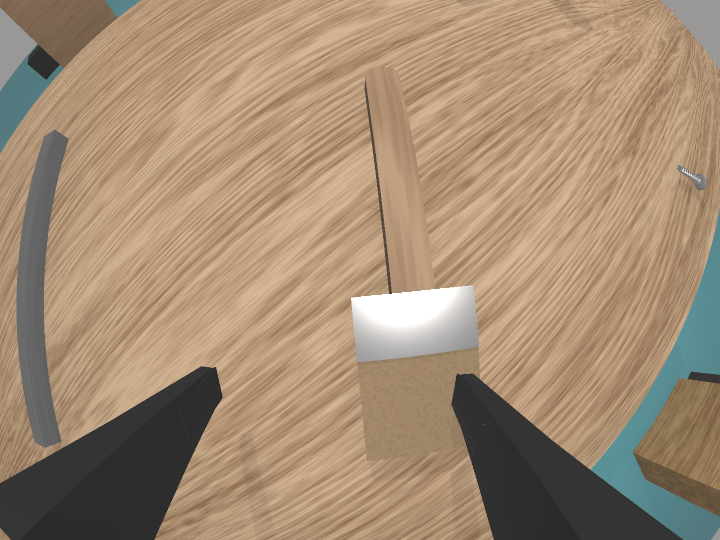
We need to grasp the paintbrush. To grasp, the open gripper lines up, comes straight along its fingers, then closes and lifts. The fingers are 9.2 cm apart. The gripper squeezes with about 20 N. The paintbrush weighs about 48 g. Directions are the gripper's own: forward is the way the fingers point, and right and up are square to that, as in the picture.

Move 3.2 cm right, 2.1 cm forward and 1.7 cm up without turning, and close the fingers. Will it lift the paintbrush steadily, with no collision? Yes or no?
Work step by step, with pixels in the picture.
Open fingertips: (302, 328) and (511, 326)
Their height above the table: 0.8 cm
Way in: clear.
The fingers overlap it by 0.8 cm from their tips.
Width at the pads: 5.2 cm
Once gripped, the pads press on it head-on.
Weight: about 48 g
Center of mass: (411, 288)
The pads can hold that.
Answer: Yes

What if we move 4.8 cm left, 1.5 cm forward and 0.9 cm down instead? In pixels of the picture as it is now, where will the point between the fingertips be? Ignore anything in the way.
(232, 380)

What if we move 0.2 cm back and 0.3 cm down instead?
(331, 401)
